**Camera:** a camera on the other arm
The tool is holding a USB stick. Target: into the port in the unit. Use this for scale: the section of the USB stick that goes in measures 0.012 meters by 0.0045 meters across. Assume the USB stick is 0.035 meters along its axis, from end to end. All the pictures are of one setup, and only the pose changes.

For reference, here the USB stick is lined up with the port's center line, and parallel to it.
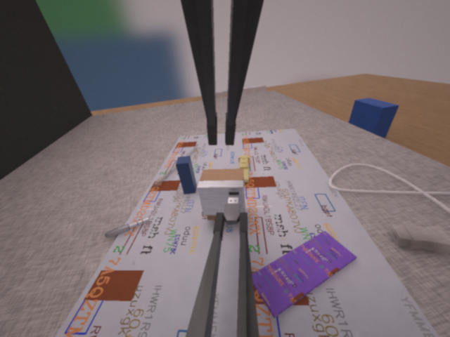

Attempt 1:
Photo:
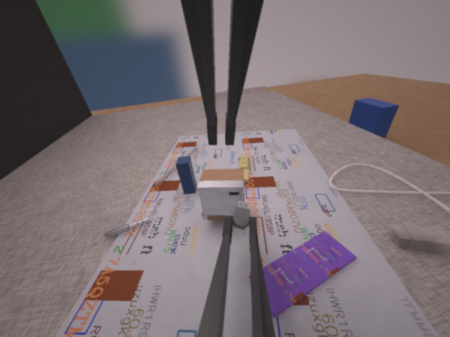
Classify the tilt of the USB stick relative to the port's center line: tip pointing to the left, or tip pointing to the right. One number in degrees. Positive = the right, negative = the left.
5
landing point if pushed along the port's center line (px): (243, 196)

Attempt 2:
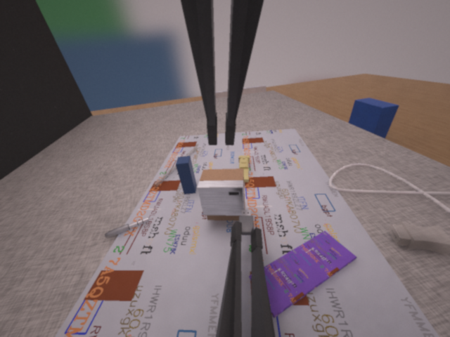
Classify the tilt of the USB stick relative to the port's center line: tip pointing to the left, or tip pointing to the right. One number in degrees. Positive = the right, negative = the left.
0
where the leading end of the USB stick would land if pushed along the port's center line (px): (246, 210)

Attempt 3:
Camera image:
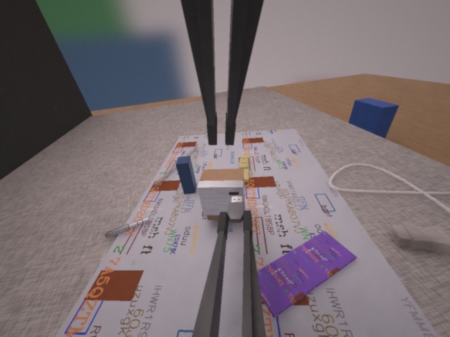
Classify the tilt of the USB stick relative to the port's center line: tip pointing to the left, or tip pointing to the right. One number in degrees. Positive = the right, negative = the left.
0
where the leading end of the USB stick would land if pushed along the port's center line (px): (237, 192)

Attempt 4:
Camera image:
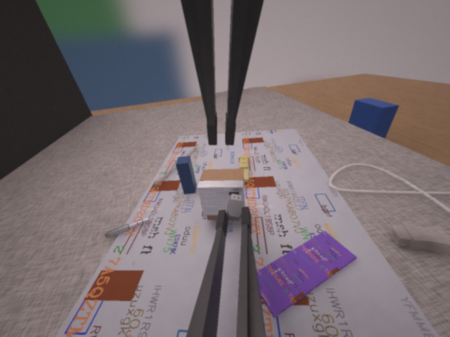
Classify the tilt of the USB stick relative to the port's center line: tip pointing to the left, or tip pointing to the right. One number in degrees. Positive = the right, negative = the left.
1
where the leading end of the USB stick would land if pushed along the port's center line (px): (236, 192)

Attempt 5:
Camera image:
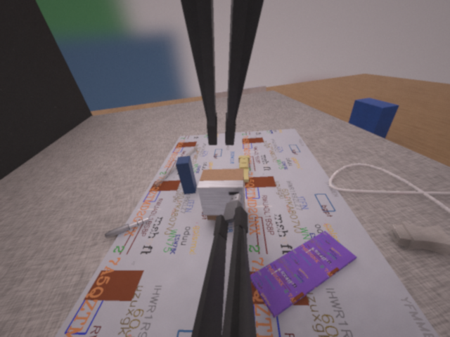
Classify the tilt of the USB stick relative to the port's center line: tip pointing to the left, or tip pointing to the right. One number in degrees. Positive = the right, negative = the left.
7
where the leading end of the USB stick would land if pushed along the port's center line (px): (236, 193)

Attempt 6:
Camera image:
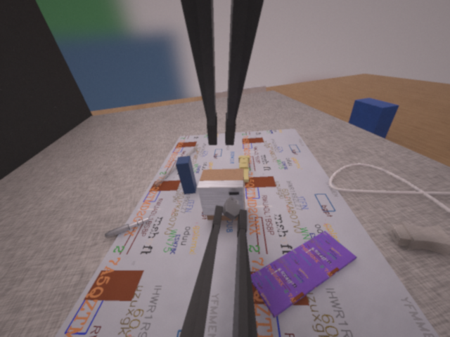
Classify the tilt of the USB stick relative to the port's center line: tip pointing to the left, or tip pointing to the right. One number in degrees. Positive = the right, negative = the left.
5
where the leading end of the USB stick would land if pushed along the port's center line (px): (234, 194)

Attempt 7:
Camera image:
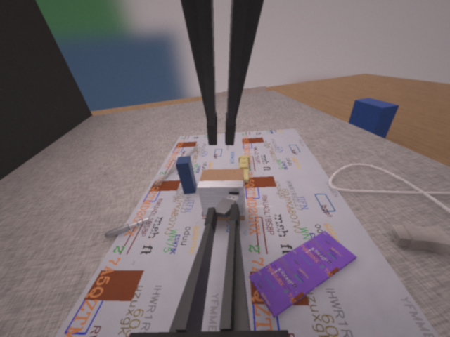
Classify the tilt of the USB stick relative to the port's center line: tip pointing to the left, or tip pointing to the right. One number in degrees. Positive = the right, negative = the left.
20
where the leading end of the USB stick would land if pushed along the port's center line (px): (234, 193)
